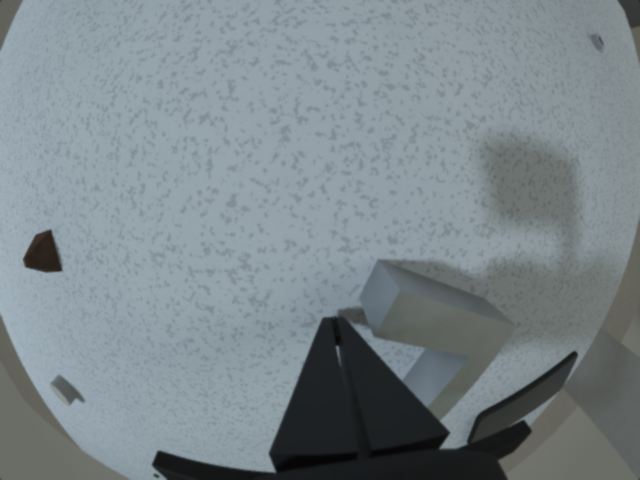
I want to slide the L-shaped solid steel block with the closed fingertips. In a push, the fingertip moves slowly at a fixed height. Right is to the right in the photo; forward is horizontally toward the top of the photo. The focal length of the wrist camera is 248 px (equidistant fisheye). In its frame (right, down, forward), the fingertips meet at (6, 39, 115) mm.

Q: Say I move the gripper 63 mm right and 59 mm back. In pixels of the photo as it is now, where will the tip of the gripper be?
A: (425, 385)

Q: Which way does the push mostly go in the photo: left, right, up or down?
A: right

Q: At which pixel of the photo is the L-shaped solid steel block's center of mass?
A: (439, 353)

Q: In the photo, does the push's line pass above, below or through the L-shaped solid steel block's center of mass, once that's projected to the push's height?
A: Below it

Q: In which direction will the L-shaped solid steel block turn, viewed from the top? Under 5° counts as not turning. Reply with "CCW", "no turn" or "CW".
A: CCW
